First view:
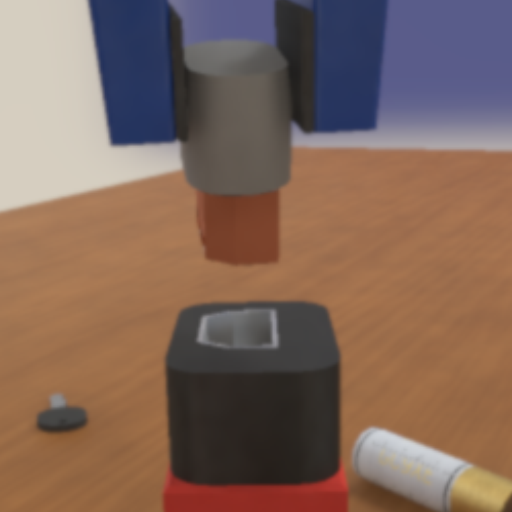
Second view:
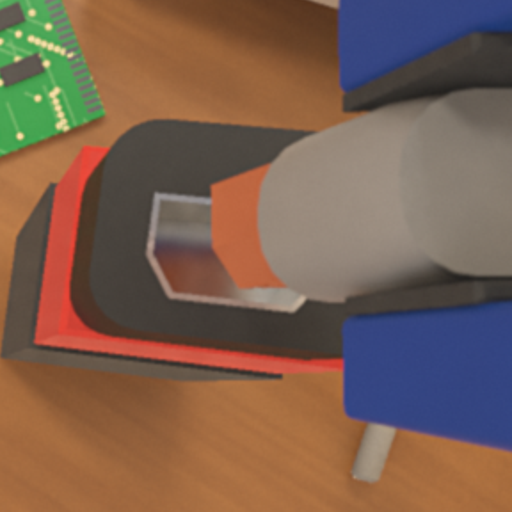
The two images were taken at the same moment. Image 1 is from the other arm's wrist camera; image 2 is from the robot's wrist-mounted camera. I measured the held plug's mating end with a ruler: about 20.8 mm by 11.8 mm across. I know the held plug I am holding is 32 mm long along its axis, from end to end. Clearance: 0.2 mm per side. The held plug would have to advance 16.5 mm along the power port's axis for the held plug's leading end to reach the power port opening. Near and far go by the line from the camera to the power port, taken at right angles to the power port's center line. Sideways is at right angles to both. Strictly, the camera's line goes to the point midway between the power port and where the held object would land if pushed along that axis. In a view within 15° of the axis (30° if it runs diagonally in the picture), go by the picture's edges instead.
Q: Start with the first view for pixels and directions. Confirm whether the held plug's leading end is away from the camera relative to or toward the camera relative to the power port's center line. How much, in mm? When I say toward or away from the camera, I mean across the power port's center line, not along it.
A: toward, 1.6 mm
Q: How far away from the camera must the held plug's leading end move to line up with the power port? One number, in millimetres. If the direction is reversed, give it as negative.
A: 1.6
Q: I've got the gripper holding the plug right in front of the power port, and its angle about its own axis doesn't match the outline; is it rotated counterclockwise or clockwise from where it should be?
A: It's rotated 8.6° counterclockwise from where it should be.
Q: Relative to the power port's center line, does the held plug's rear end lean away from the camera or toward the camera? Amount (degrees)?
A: toward, 13.5 degrees
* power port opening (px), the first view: x=238, y=328
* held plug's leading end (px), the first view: x=234, y=239
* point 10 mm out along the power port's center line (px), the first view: x=236, y=273
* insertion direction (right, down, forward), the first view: [0.03, 0.97, 0.24]
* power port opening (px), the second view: x=237, y=253
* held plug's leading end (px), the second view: x=298, y=236
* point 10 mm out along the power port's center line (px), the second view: x=263, y=242
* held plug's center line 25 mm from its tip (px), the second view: x=470, y=196
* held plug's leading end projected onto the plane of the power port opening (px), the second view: x=250, y=255
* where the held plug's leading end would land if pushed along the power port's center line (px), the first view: x=237, y=330
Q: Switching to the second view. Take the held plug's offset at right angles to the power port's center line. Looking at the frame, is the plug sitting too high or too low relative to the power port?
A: Too low
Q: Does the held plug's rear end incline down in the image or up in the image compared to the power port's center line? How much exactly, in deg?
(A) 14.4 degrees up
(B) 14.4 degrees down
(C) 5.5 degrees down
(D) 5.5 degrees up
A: C
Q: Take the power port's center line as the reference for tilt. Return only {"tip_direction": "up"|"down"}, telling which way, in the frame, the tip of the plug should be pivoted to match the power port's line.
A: {"tip_direction": "down"}
